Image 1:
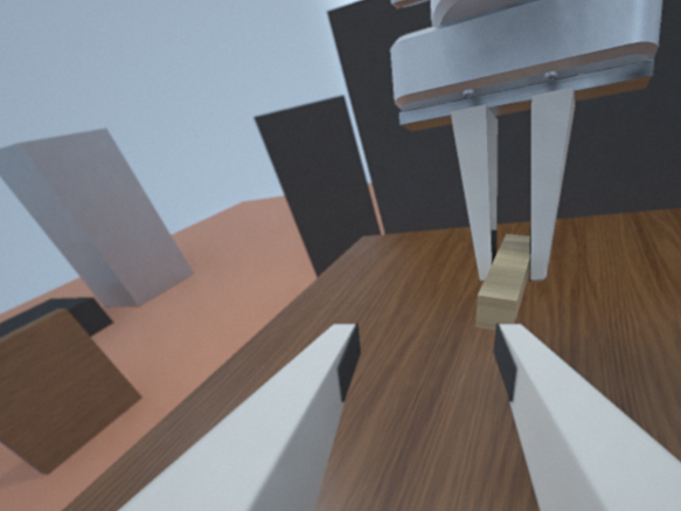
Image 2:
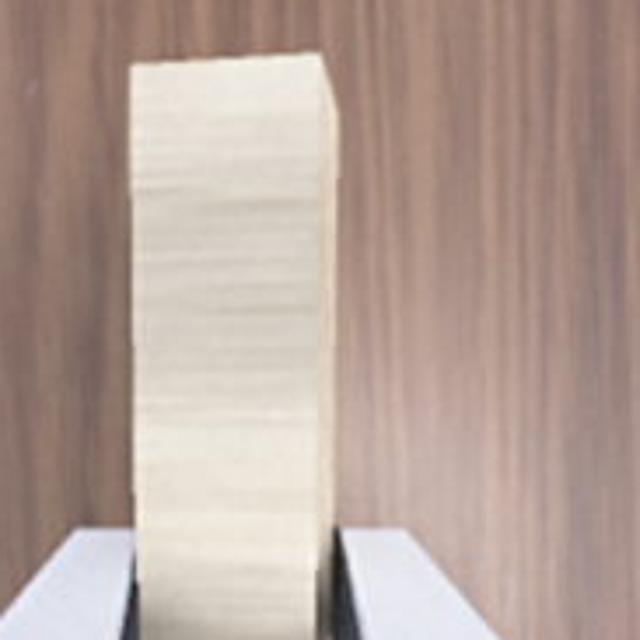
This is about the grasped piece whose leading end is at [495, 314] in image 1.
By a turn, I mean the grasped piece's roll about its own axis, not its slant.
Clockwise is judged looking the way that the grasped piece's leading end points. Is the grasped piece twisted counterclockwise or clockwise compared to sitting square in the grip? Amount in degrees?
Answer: counterclockwise, 10.0°

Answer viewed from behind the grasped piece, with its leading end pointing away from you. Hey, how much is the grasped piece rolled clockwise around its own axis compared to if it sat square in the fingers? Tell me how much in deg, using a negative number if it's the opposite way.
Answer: -10.0

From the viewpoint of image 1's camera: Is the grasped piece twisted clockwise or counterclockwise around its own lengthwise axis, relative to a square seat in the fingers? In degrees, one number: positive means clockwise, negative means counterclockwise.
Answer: +10.0

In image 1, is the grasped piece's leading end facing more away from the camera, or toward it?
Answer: toward
